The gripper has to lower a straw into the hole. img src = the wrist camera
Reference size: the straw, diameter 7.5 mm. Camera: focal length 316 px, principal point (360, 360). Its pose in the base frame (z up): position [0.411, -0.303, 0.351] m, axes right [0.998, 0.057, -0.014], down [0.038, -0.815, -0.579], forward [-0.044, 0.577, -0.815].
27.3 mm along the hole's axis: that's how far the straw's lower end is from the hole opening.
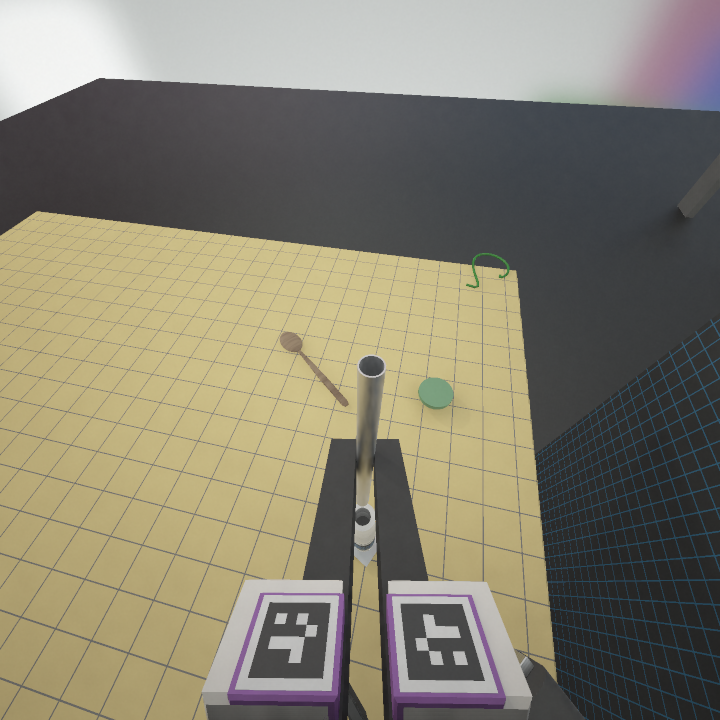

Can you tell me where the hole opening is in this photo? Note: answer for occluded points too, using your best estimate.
(362, 516)
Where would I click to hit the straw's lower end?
(362, 499)
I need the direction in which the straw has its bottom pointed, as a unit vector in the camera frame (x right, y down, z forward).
[-0.01, 0.62, 0.79]
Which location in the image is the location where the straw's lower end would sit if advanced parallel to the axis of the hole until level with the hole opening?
(362, 508)
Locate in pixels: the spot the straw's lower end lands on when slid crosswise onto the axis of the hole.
(362, 508)
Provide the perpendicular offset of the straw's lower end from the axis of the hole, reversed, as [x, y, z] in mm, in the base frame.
[0.1, -4.5, 0.0]
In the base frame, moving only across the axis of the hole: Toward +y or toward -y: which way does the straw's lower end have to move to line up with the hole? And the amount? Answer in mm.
-y, 4 mm
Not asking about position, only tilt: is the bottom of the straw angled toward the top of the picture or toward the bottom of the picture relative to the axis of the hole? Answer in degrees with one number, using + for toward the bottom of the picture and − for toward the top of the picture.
3
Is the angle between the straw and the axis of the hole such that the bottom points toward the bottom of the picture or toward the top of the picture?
Down
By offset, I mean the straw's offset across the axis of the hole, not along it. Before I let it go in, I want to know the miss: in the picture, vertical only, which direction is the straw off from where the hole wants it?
Up
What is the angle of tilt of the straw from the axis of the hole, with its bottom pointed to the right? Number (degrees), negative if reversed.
-2
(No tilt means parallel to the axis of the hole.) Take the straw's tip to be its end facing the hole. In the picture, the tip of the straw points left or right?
left
